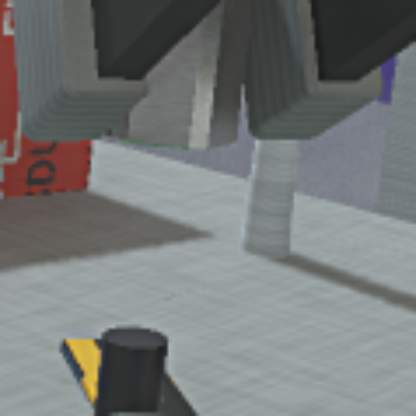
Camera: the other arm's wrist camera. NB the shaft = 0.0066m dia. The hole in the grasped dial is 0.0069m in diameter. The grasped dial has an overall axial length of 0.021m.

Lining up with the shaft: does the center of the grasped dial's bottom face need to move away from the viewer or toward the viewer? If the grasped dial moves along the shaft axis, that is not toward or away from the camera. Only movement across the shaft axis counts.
Toward

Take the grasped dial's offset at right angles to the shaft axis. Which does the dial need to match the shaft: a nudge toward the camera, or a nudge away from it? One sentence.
It needs a nudge toward the camera.

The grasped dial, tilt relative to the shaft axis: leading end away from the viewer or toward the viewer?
Toward
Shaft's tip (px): (135, 337)
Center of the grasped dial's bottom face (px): (159, 136)
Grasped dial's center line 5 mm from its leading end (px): (165, 87)
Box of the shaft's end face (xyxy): [102, 326, 168, 348]
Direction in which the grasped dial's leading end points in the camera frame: [-0.14, 0.98, 0.16]
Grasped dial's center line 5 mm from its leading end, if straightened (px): (165, 88)
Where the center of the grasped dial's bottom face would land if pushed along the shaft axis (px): (139, 314)
